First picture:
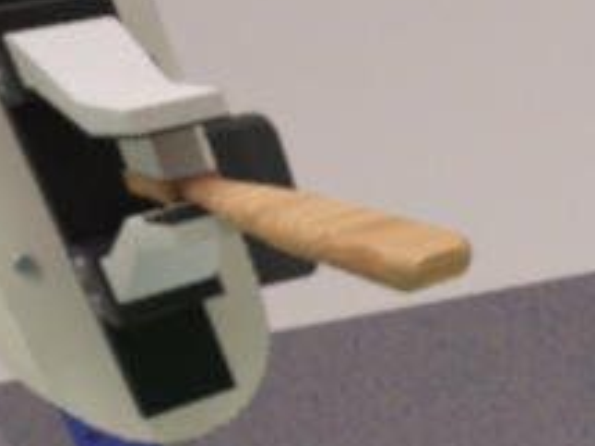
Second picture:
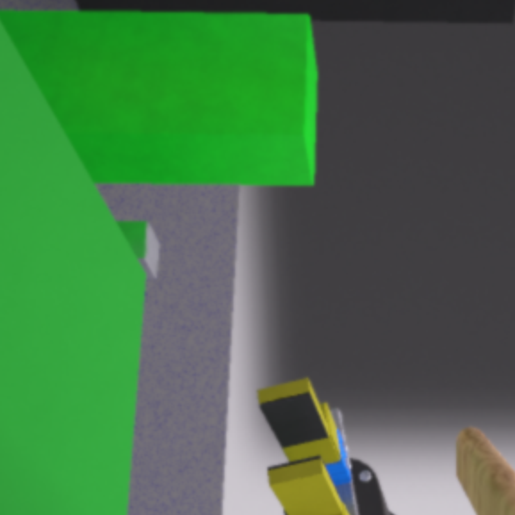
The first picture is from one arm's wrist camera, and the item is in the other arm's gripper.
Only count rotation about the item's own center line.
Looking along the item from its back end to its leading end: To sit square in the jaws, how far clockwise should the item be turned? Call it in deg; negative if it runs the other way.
0.0
